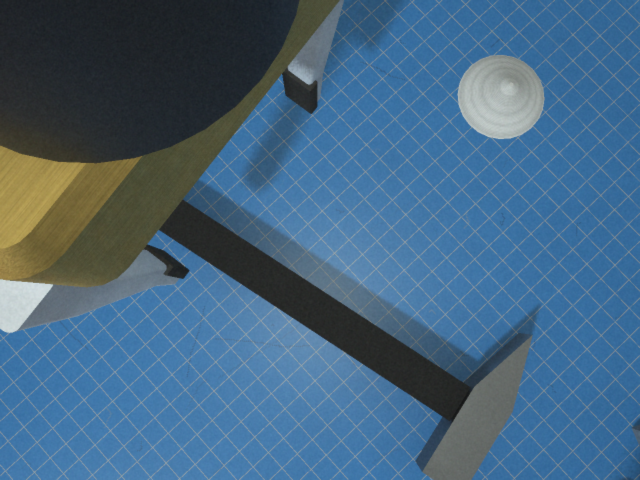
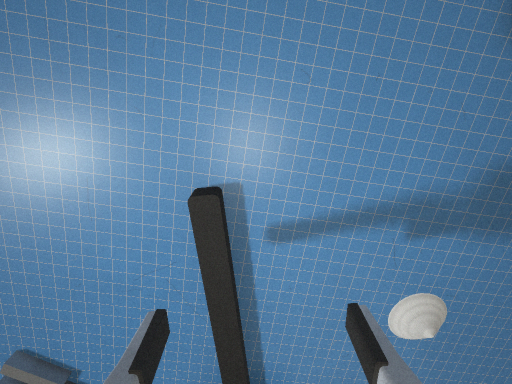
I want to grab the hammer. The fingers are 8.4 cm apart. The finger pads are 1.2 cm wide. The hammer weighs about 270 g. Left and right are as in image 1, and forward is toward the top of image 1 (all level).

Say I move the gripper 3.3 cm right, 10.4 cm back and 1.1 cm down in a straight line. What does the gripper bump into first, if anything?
Nothing
